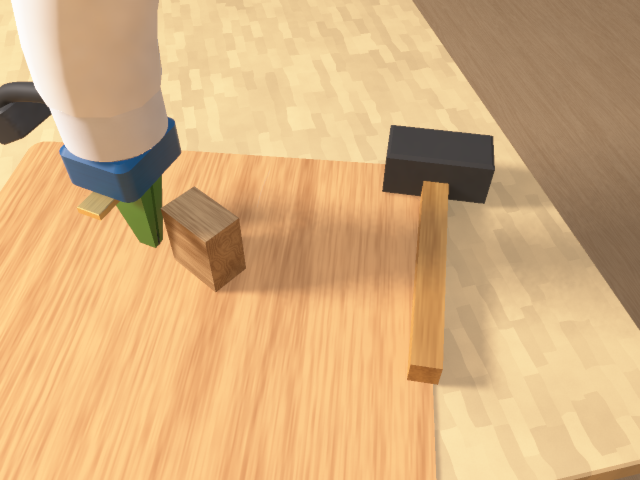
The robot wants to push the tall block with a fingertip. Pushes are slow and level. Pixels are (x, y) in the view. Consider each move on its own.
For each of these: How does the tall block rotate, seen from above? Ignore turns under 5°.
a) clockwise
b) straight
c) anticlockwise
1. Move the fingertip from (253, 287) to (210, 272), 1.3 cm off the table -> a
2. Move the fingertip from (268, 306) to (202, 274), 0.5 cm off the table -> a
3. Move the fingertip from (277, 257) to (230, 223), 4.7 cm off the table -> c
